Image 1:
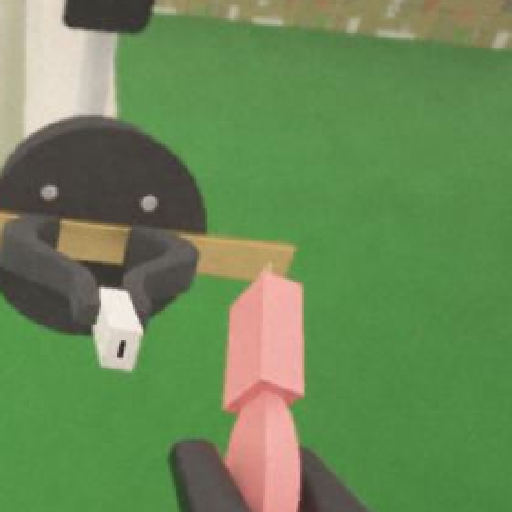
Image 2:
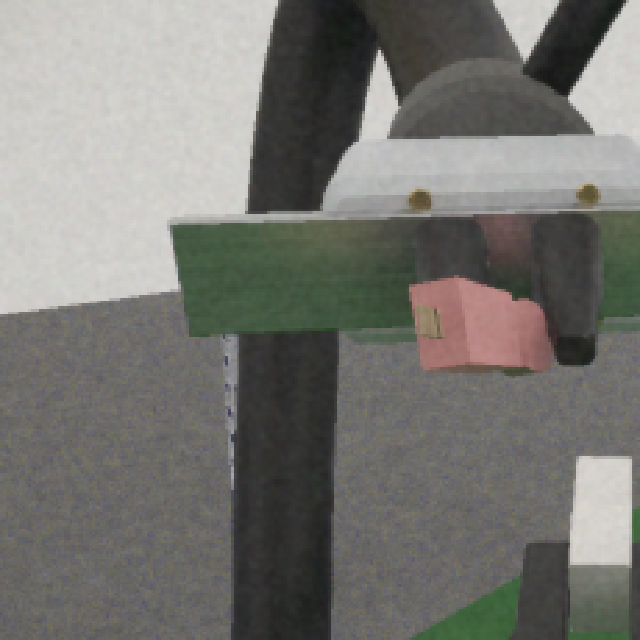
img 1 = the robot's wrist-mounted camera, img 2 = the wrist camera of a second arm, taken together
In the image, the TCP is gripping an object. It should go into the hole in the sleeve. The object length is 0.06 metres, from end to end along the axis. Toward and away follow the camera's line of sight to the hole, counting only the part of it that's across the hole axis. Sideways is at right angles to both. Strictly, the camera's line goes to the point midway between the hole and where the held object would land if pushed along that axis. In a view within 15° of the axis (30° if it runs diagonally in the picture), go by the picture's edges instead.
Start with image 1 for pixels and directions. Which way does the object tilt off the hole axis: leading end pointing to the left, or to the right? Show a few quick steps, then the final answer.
Leading end at (265, 269)
50 mm back along its center line: (258, 502)
If it were straight, that would be at (411, 404)
The difference has a component of 178.2 px to the left
At about 8.28 px/mm, that's 178.2 / 8.28 = 21.5 mm
Its back end leans asin(21.5 / 50) = 25° that way, so its leading end points to the right
=> right
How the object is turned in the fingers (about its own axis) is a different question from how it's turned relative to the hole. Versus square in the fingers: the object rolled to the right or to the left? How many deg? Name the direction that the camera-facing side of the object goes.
right, 5°
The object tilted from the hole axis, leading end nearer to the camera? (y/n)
yes
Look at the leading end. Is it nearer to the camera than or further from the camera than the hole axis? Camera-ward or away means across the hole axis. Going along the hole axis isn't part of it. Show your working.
Image 1: leading end at (265, 269), hole at (121, 349)
Image 2: leading end at (419, 320), hole at (604, 488)
Let g be the gap along the axis, d the offset away from image 1's camera, and s the offset to the right in image 1
s ≈ 32.3 mm
In image 1 it looks -8.6 mm out along the axis: 0.46 g + 0.86 d - 0.22 s = -8.6
In image 2 it looks 19.9 mm out along the axis: 0.54 g - 0.67 d + 0.51 s = 19.9
Solving: g = 2.5 mm, d = -3.1 mm
=> nearer
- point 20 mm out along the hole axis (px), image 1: (134, 395)
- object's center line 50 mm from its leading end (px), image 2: (527, 339)
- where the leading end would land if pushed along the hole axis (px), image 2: (416, 329)
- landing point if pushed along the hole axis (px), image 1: (260, 265)
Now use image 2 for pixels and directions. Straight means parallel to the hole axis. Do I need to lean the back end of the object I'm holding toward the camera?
Yes.
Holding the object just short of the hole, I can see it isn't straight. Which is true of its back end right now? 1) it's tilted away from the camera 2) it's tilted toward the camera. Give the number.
1
